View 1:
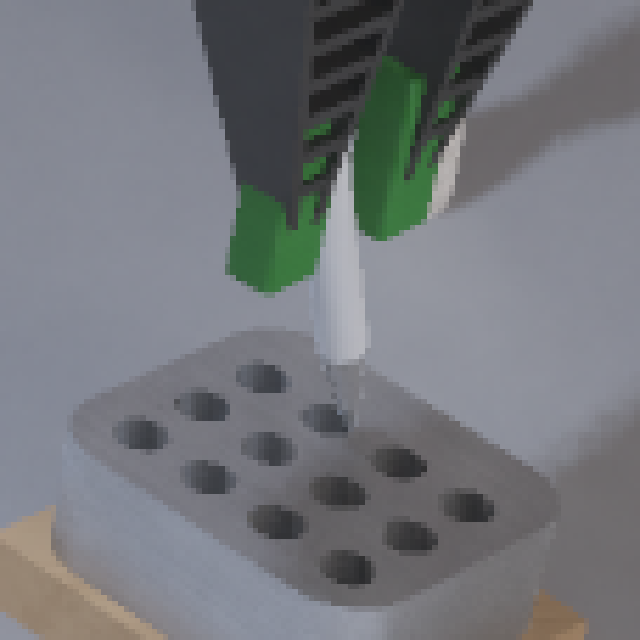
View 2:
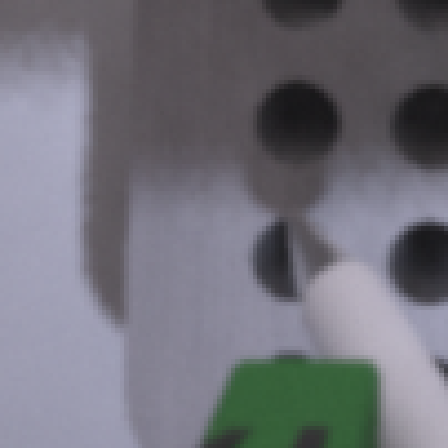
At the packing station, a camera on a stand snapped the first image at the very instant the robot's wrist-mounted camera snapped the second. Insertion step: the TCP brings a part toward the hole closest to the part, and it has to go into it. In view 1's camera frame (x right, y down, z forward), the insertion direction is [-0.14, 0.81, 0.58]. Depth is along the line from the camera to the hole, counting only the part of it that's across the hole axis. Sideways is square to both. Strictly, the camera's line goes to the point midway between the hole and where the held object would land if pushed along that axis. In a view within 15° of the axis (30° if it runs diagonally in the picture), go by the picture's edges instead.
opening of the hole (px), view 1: (329, 420)
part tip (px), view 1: (352, 431)
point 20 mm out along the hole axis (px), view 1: (353, 305)
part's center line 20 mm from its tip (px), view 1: (342, 342)
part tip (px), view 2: (293, 217)
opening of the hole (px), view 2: (294, 259)
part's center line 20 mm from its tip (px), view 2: (344, 305)
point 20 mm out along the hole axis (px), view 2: (252, 363)
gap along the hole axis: 0.4 mm
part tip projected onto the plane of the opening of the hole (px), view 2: (294, 215)
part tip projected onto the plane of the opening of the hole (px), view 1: (351, 433)
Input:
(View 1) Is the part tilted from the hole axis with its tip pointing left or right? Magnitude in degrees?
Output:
12° right
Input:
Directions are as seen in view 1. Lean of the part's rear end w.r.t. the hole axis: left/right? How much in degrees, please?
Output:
12° left
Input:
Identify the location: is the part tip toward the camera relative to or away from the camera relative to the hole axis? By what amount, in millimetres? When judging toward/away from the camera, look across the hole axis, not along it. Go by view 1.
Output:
2.4 mm toward
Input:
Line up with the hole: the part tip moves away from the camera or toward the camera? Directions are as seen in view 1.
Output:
away
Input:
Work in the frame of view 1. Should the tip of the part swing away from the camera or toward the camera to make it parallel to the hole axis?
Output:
toward
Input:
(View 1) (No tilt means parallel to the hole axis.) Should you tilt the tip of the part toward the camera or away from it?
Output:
toward
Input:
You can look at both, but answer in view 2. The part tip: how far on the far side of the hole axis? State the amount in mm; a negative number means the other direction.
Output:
-4.0
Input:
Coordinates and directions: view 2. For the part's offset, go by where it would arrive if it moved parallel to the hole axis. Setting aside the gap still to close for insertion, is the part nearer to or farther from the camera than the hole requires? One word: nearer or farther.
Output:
nearer
